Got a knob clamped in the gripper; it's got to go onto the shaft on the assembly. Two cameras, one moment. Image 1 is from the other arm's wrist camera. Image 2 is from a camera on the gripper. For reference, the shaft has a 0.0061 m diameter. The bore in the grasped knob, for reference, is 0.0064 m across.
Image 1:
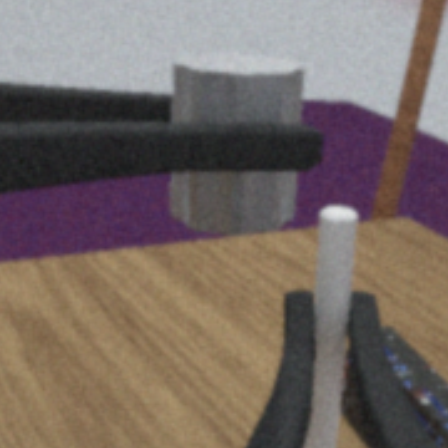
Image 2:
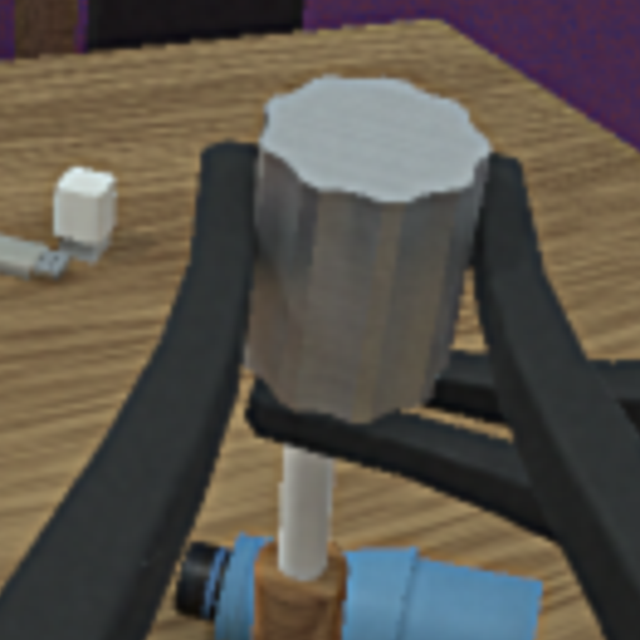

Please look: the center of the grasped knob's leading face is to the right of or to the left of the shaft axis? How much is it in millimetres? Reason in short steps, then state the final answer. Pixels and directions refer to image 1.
Leading end at x=232, y=213, shaft at x=338, y=211
Gap along the axis ≈ 0.5 mm
Pushed straight on, it lands at x=232, y=216
Its miss has a component of 106.2 px left
Scale that way ≈ 6.25 px/mm
Offset = 106.2 / 6.25 = 17.0 mm
Answer: 17.0 mm left
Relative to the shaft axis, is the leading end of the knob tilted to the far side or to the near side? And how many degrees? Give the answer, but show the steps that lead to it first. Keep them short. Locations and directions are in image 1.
Leading end at x=232, y=213
20 mm back along its center line: x=237, y=87
If it were straight, that would be at x=236, y=86
The difference has a component of 0.9 px to the near side
At about 1.13 px/mm, that's 0.9 / 1.13 = 0.8 mm
Its tail end leans asin(0.8 / 20) = 2° that way, so its leading end points to the far side
Answer: 2° to the far side
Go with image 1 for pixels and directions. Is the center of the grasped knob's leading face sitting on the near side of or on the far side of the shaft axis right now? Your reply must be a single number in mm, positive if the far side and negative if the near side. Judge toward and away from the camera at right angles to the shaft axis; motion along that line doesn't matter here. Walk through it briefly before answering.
Image 1: leading end at x=232, y=213, shaft at x=338, y=211
Image 2: leading end at x=344, y=351, shaft at x=325, y=239
Let g be the gap along the axis, d the offset away from image 1's camera, and s the offset to the right in image 1
s ≈ -17.0 mm
In image 1 it looks -1.4 mm out along the axis: 0.95 g + 0.31 d + 0.02 s = -1.4
In image 2 it looks 2.5 mm across the axis (right is positive): -0.99 d + 0.15 s = 2.5
Solving: g = 0.5 mm, d = -5.1 mm
Answer: -5.1
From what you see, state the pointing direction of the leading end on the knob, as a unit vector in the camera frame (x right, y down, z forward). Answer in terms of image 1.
[-0.07, 0.93, 0.37]
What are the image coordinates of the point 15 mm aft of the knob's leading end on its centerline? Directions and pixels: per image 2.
x=362, y=220
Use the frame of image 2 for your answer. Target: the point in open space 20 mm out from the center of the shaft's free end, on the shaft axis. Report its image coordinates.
x=337, y=70
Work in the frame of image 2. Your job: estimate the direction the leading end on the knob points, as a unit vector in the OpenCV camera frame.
[-0.11, 0.88, 0.46]
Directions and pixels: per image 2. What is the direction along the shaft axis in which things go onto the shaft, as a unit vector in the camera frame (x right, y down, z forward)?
[-0.07, 0.88, 0.47]
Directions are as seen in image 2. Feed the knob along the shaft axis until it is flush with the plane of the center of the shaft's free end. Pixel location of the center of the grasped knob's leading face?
x=343, y=356
